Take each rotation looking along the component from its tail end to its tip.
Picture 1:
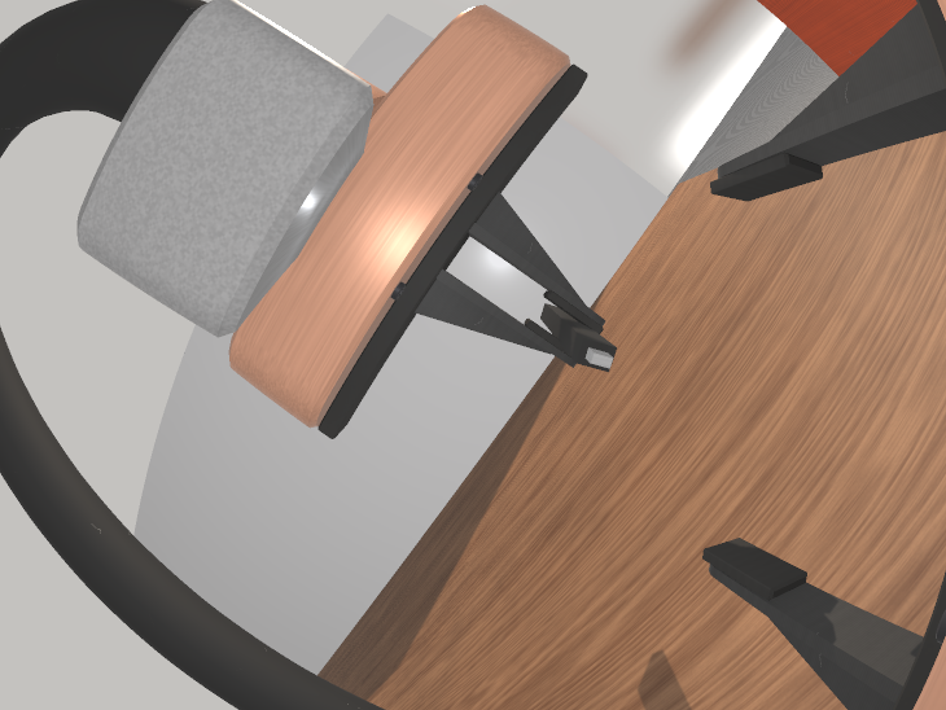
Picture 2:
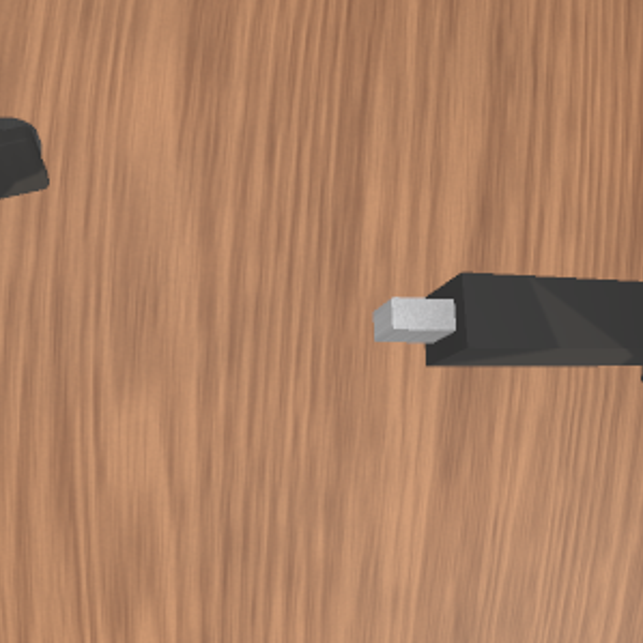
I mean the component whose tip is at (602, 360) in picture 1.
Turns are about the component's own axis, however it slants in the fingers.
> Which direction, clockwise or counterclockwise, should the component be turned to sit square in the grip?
Counterclockwise
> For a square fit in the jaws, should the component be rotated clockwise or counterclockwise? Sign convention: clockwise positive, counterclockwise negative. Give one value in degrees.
-19
